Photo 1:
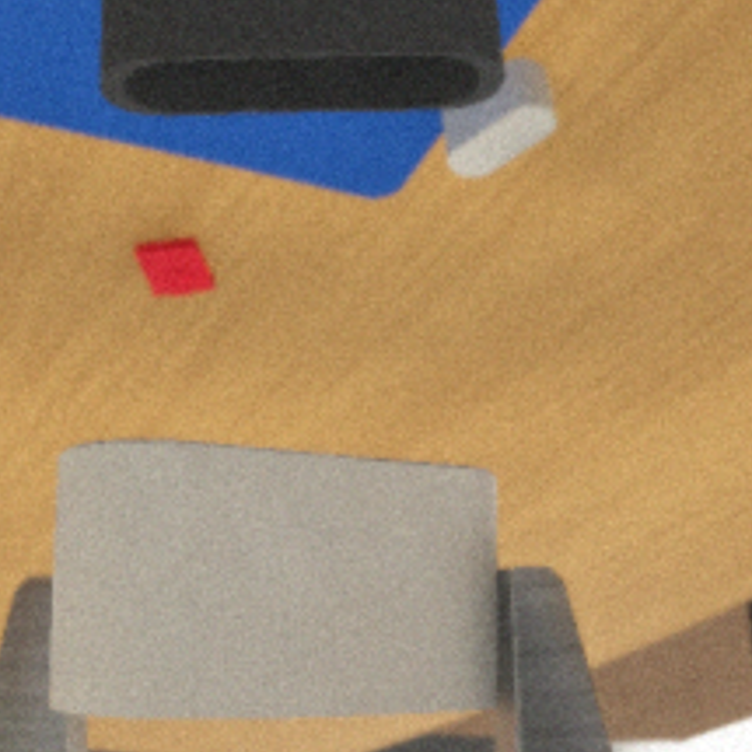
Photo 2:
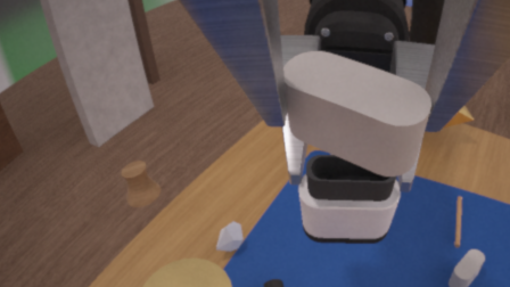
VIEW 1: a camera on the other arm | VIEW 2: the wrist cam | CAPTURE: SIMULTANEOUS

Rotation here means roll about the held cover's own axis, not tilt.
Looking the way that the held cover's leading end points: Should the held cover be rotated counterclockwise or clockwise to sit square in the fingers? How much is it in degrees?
counterclockwise, 28.1 degrees
